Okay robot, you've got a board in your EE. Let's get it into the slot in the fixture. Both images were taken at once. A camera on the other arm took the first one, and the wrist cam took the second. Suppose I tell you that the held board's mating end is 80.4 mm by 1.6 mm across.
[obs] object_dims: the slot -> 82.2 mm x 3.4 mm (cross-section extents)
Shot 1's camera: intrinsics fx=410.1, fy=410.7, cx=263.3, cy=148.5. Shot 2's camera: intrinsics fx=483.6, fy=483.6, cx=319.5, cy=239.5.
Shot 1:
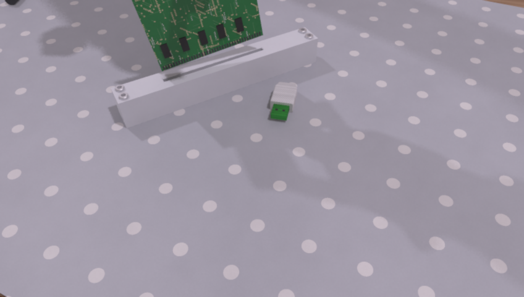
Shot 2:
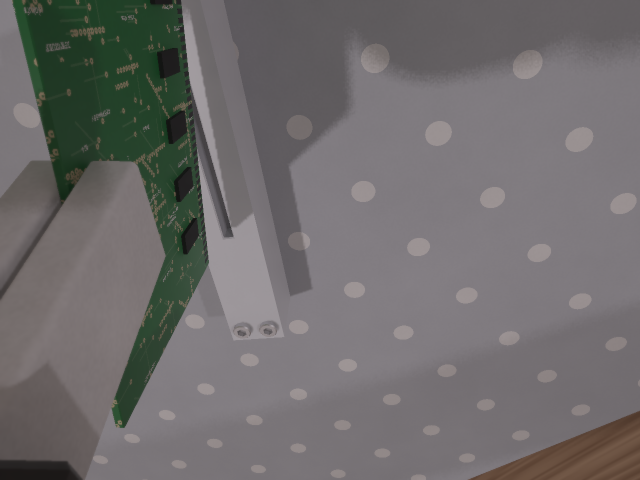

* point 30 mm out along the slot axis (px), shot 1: [210, 28]
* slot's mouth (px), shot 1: [215, 63]
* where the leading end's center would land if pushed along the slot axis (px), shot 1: [214, 62]
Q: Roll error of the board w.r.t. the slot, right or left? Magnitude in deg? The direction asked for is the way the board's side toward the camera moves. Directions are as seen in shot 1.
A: left, 8°
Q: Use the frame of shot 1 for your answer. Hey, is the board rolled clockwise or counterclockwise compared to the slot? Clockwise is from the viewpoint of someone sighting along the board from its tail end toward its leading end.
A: clockwise
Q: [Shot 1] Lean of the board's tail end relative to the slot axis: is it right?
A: no
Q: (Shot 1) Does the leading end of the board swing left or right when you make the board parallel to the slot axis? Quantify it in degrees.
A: left, 8°
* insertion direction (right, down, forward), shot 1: [0.01, 0.68, 0.73]
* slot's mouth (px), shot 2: [193, 116]
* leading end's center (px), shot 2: [192, 129]
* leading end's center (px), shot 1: [213, 52]
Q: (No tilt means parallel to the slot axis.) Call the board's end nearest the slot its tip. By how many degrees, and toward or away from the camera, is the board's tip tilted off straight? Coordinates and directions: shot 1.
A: 2 degrees, away from the camera.
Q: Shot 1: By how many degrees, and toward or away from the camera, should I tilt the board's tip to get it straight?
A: 2 degrees, toward the camera.
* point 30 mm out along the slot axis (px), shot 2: [158, 163]
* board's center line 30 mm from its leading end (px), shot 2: [152, 162]
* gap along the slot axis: 8.7 mm
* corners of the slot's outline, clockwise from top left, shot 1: [162, 79], [261, 47], [263, 49], [164, 81]
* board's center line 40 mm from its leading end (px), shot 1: [198, 3]
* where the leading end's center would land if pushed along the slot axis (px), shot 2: [200, 117]
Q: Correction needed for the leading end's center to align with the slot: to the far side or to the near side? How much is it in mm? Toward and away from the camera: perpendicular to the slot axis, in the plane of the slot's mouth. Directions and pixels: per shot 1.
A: near side, 2.0 mm
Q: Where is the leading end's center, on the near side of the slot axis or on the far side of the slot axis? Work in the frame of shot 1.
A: far side
